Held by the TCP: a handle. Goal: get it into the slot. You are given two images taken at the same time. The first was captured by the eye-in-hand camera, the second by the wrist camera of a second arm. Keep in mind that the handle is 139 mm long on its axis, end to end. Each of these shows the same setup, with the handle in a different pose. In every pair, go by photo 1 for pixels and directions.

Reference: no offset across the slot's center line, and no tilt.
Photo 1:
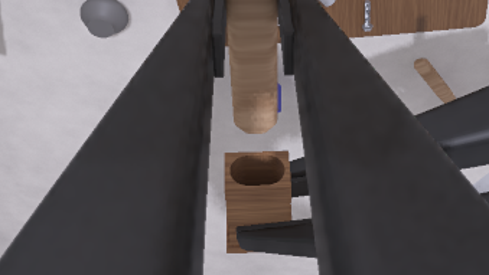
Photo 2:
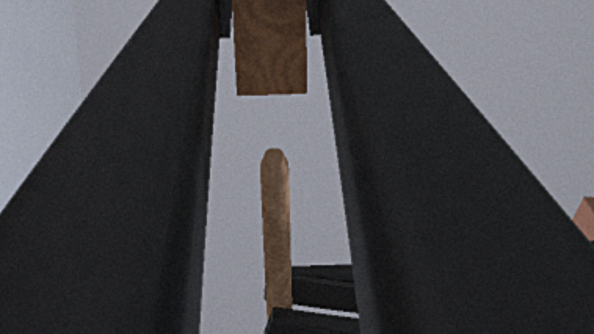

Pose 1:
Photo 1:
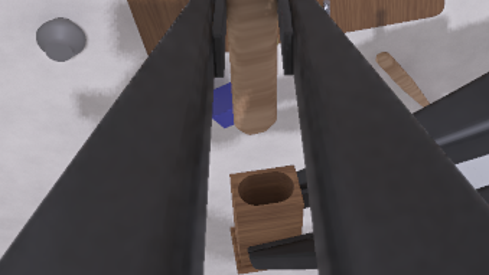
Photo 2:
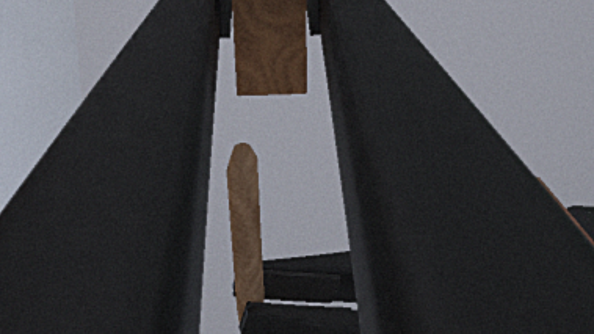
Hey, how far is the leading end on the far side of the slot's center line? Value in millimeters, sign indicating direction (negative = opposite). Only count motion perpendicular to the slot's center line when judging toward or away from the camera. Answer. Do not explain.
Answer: 7.3
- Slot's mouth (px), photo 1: [266, 188]
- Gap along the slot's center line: 20.8 mm
